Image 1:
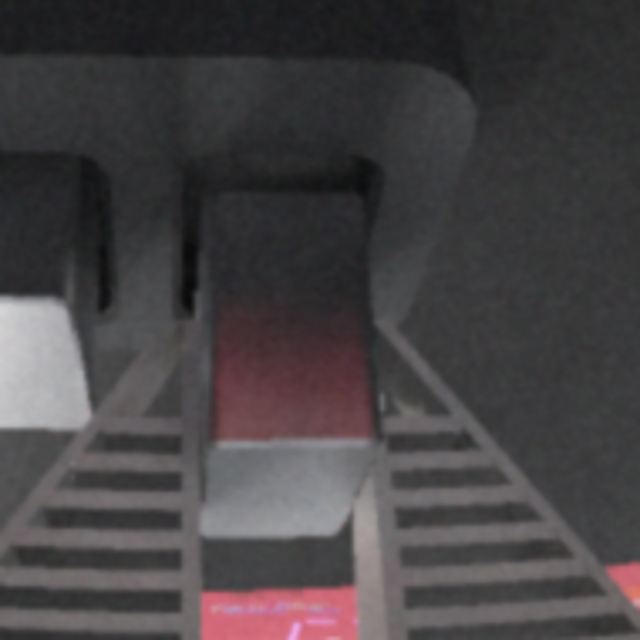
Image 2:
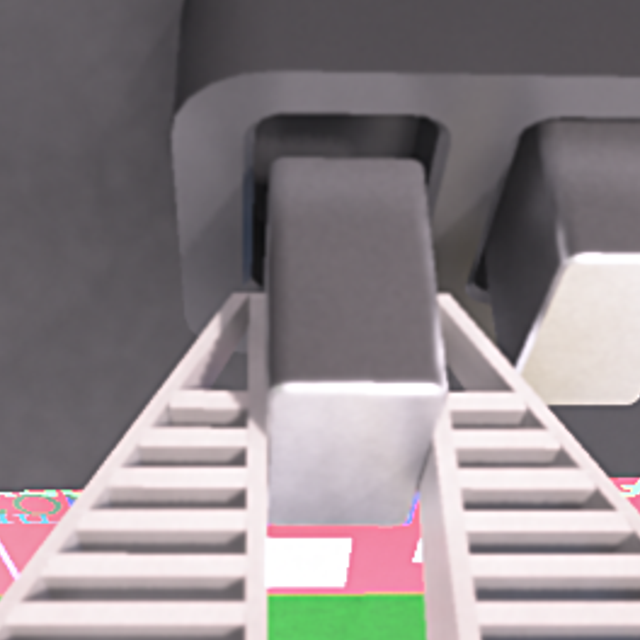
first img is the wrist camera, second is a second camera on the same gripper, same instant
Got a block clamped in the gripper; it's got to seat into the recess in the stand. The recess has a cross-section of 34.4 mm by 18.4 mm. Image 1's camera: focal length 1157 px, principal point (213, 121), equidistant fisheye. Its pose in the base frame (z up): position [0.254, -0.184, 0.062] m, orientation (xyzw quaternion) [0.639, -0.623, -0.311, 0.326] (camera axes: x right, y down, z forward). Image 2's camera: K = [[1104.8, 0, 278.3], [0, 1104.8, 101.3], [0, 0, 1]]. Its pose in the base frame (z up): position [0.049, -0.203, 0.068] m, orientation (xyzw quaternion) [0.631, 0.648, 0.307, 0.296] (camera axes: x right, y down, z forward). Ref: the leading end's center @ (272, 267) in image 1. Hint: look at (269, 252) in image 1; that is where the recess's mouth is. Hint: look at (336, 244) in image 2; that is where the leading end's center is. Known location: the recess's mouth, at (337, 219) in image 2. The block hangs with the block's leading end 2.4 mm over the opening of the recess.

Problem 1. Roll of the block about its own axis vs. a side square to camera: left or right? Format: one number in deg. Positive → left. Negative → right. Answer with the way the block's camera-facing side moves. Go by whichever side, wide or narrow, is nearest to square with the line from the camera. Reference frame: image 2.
-5
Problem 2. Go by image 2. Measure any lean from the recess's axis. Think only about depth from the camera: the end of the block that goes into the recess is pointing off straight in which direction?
Away from the camera
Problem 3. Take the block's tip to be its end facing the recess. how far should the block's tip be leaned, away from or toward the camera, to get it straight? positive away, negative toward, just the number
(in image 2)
-2°
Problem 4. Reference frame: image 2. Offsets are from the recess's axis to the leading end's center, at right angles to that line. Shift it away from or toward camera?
Toward
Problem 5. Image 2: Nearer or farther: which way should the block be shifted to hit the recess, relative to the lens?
Nearer
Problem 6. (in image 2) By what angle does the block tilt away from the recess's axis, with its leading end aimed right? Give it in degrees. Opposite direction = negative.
0
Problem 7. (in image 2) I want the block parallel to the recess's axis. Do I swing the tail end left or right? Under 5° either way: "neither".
neither
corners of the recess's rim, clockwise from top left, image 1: (182, 159), (380, 161), (336, 325), (180, 325)
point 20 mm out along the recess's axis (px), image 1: (275, 430)
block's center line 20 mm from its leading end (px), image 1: (279, 451)
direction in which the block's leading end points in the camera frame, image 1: [-0.01, -0.82, 0.57]
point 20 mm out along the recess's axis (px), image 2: (345, 392)
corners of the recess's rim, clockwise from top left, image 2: (254, 118), (445, 121), (403, 299), (250, 297)
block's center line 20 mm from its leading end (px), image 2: (344, 419)
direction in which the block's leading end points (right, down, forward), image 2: [0.00, -0.75, 0.66]
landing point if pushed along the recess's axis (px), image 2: (335, 225)
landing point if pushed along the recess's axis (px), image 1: (271, 247)
